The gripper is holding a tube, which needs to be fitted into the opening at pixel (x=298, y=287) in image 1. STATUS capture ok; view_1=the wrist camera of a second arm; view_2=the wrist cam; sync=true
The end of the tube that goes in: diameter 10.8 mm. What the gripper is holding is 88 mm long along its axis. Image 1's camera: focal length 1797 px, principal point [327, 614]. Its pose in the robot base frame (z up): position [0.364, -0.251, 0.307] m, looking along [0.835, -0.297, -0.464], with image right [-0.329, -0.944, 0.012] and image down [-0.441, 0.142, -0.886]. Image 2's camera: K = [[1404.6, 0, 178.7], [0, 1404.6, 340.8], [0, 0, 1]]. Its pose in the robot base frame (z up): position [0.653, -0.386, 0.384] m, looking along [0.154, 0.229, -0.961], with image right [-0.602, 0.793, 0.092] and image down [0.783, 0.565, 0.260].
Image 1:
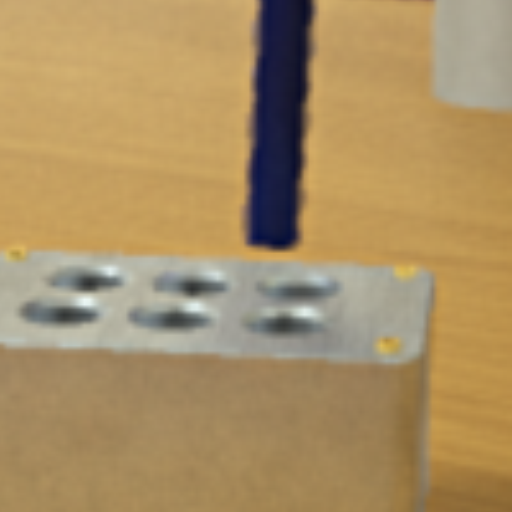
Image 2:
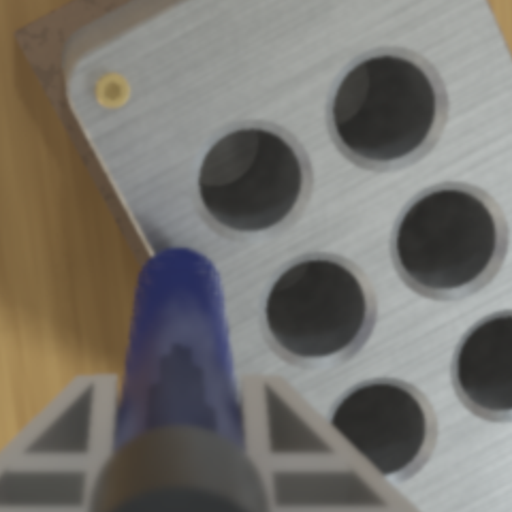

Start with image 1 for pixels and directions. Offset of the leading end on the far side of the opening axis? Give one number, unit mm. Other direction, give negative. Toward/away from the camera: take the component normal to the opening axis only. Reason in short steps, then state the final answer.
Leading end at [271, 244], opening at [298, 287]
Gap along the axis ≈ 3.5 mm
Pushed straight in, it lands at [271, 262]
Its miss has a component of 24.3 px away from the camera
Scale that way ≈ 1.63 px/mm
Offset = 24.3 / 1.63 = 14.9 mm
Answer: 14.9
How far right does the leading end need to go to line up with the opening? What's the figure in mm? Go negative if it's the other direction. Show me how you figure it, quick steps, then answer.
Leading end at [271, 244], opening at [298, 287]
Gap along the axis ≈ 3.5 mm
Pushed straight in, it lands at [271, 262]
Its miss has a component of 27.3 px left
Scale that way ≈ 5.49 px/mm
Offset = 27.3 / 5.49 = 5.0 mm
Answer: 5.0
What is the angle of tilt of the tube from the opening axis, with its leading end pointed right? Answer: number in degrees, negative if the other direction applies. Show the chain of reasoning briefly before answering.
Leading end at [271, 244]
30 mm back along its center line: [281, 76]
If it were straight, that would be at [271, 77]
The difference has a component of 10.6 px right
At about 5.63 px/mm, that's 10.6 / 5.63 = 1.9 mm
Its rear end leans asin(1.9 / 30) = 4° that way, so its leading end points left
Answer: -4
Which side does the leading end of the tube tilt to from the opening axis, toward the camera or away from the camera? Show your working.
If it were straight, the tube would be seen about 74° from end-on
It's seen about 78° from end-on
Its rear end leans 78 - 74 = 4° away from the camera, so its leading end points toward the camera
Answer: toward
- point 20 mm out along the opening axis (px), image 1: [299, 174]
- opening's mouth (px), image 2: [251, 182]
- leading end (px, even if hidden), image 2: [179, 287]
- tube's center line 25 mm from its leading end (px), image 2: [179, 337]
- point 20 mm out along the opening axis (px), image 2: [277, 209]
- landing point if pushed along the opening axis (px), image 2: [176, 281]
